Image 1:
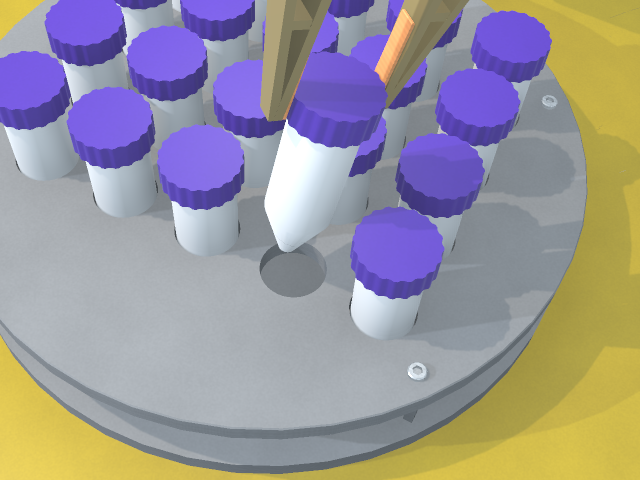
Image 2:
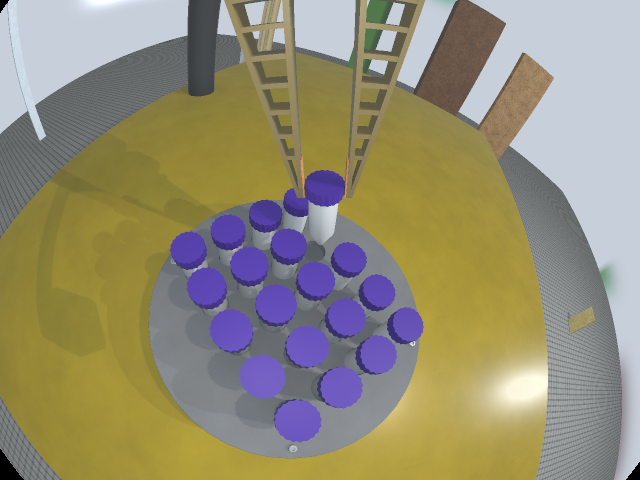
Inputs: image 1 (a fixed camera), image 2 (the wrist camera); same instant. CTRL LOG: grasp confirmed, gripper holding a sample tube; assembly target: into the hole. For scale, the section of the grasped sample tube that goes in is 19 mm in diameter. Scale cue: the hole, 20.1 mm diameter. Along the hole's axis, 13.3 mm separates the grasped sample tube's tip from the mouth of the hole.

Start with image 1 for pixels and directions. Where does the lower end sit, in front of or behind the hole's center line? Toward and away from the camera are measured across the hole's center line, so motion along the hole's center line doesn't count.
in front
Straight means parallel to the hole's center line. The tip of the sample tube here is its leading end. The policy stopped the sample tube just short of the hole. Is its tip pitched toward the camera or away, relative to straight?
Its tip is pitched toward the camera.
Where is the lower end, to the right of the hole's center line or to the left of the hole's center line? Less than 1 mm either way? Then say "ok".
left
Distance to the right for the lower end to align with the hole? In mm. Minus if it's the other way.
2.2
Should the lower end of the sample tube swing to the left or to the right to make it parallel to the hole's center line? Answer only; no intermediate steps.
right
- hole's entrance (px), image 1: (293, 268)
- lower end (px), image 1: (286, 245)
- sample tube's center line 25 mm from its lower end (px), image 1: (305, 188)
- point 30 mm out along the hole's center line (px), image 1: (296, 208)
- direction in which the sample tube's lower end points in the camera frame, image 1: [-0.22, 0.61, 0.77]
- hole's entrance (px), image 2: (313, 250)
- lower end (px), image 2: (320, 242)
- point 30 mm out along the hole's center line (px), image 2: (322, 229)
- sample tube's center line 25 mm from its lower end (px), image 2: (321, 221)
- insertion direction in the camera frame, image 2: [-0.24, 0.58, 0.77]
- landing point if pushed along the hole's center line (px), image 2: (316, 251)
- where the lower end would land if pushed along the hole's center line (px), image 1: (285, 270)
